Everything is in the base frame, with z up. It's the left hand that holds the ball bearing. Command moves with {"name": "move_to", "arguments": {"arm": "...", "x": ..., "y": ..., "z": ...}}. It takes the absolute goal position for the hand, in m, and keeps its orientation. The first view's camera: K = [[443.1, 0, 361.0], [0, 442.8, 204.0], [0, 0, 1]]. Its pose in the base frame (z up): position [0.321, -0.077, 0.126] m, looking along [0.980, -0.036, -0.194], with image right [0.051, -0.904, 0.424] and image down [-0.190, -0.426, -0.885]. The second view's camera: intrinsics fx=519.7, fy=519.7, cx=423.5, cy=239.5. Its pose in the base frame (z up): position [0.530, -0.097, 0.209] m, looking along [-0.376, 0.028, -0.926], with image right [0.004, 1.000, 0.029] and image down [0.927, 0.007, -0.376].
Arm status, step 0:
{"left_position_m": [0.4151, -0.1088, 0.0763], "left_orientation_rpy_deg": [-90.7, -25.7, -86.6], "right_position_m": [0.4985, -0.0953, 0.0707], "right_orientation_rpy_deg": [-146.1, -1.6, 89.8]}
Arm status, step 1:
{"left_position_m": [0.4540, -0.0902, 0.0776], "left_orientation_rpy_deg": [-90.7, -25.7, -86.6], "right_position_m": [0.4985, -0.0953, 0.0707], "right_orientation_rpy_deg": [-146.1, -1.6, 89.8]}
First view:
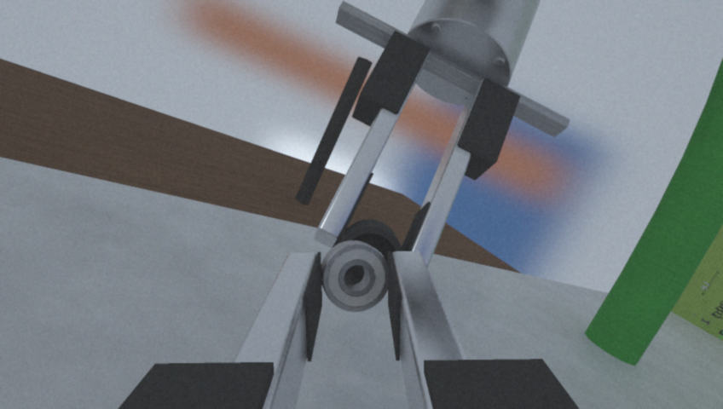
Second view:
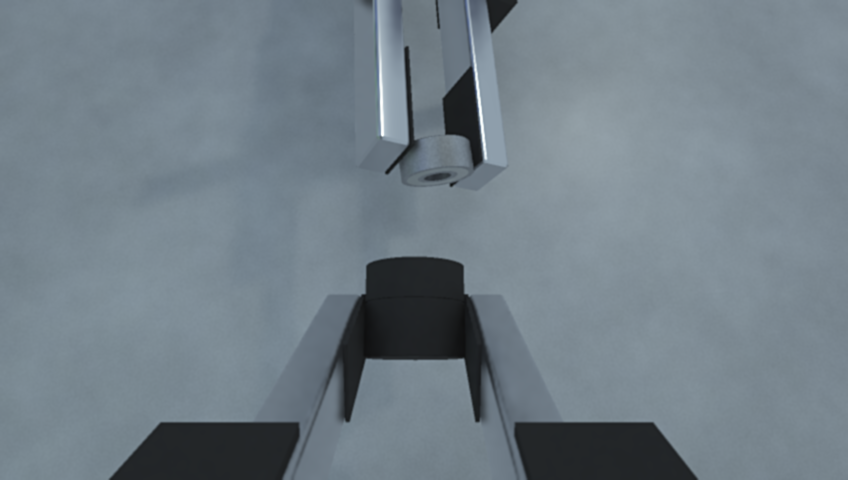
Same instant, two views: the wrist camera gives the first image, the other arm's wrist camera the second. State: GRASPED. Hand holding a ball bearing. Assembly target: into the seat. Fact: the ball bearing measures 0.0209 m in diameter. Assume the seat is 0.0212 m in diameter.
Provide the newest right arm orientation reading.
[-146.1, -1.6, 89.8]
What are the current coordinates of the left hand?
[0.4540, -0.0902, 0.0776]
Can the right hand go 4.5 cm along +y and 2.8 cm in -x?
{"name": "move_to", "arguments": {"arm": "right", "x": 0.4705, "y": -0.0503, "z": 0.0707}}
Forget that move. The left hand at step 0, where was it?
[0.4151, -0.1088, 0.0763]
